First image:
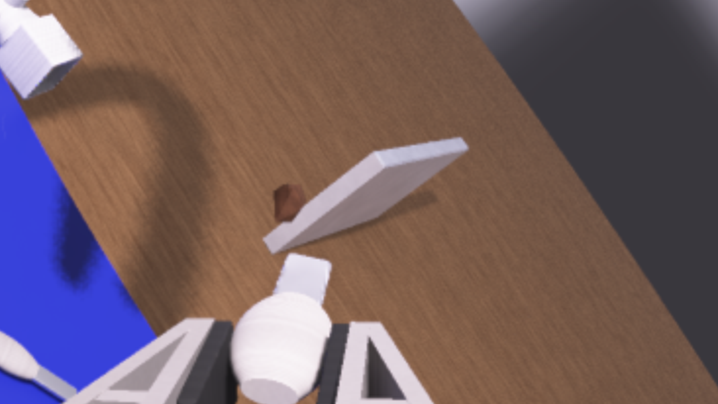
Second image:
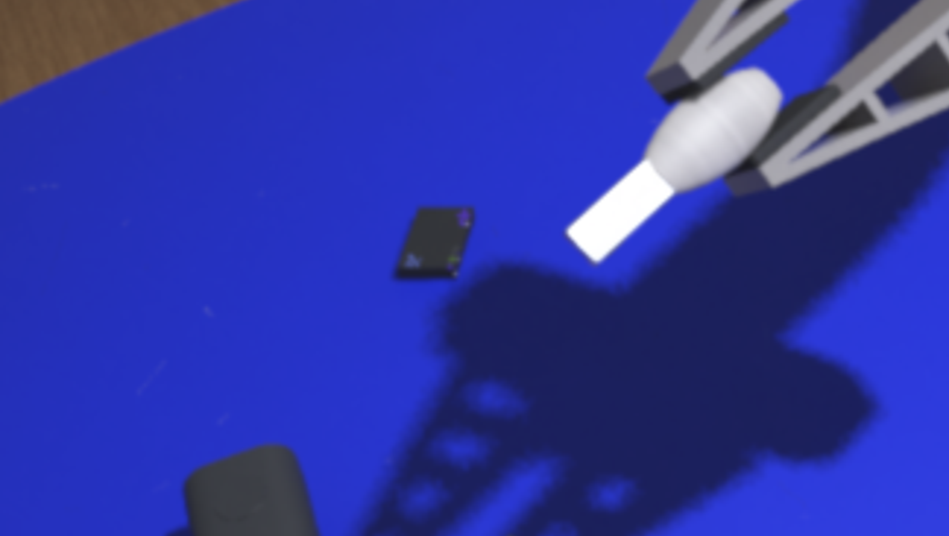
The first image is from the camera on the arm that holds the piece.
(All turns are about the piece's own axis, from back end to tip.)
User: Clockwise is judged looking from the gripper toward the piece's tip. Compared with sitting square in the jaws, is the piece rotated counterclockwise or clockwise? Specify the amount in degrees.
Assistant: 12 deg clockwise
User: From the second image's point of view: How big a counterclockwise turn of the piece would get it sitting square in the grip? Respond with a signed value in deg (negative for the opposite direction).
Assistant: -12
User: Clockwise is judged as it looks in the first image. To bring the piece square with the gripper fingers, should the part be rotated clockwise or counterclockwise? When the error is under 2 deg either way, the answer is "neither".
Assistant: counterclockwise
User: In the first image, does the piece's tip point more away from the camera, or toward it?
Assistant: away
